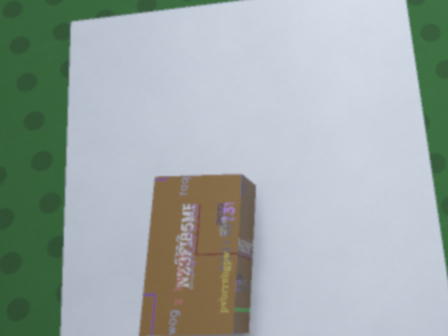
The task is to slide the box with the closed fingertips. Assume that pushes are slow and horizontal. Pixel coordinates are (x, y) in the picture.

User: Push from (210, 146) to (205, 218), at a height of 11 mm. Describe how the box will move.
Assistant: It slides along with almost no turn.
